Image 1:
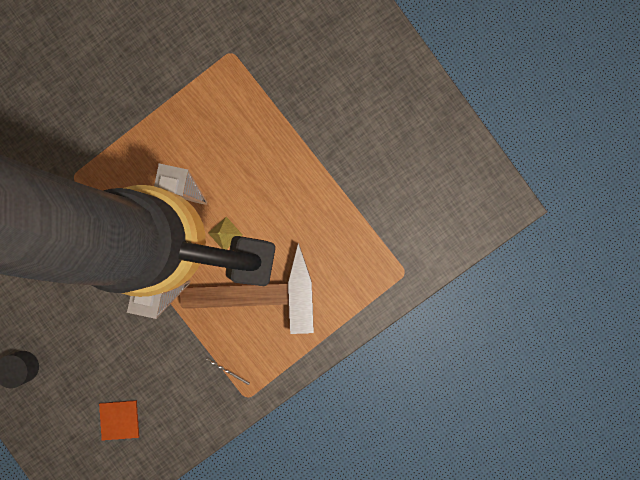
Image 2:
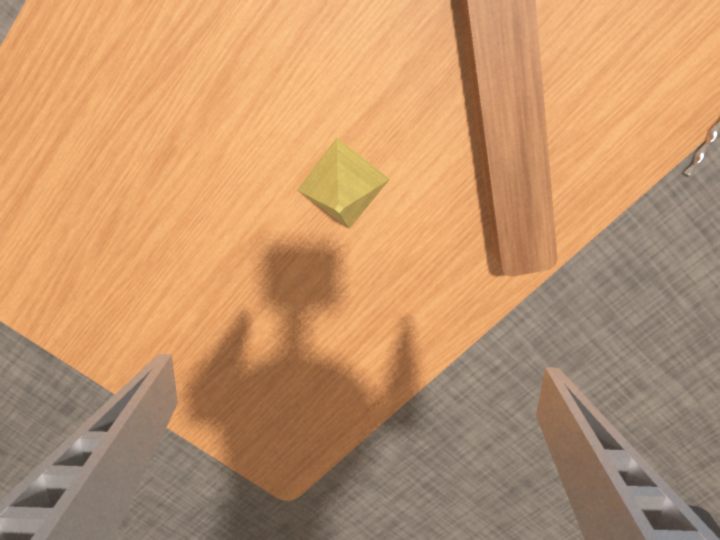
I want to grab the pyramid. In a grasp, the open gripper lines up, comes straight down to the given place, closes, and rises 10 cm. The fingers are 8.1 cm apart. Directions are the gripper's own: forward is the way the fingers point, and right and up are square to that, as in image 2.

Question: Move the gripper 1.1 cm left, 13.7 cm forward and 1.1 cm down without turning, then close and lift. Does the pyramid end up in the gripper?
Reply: No.
